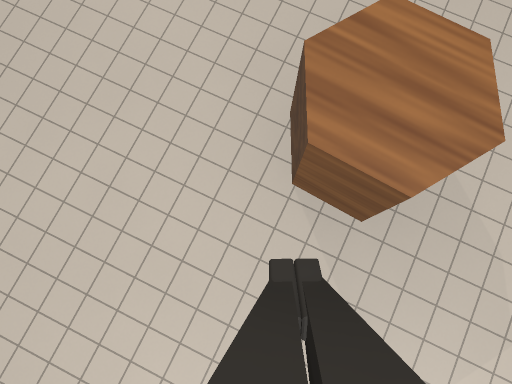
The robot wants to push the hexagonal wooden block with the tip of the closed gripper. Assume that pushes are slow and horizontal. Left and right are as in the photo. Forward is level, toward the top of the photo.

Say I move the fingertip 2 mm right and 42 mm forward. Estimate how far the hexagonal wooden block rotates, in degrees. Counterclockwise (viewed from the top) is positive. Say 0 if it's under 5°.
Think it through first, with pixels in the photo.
The push goes from (293, 268) to (296, 129).
In the photo, it goes mostly up.
The center of mass is at (374, 123). Projected to the push's height, it's at (364, 136).
The push's line passes left of the center of mass.
Pushing up, left of the center of mass, turns it clockwise.
Answer: -32

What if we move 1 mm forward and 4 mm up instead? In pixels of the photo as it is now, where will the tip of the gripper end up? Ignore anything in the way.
(294, 265)

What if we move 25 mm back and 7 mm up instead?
(297, 369)
